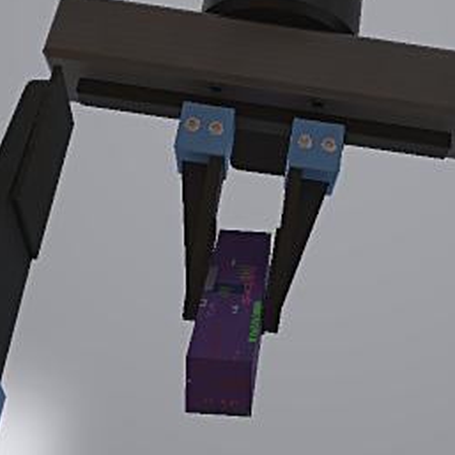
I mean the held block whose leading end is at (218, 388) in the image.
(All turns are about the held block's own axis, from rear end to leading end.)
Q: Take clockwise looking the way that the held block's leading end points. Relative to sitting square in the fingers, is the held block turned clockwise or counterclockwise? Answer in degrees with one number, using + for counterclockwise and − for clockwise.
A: -5.3

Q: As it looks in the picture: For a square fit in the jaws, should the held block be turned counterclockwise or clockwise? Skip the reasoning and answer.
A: Clockwise
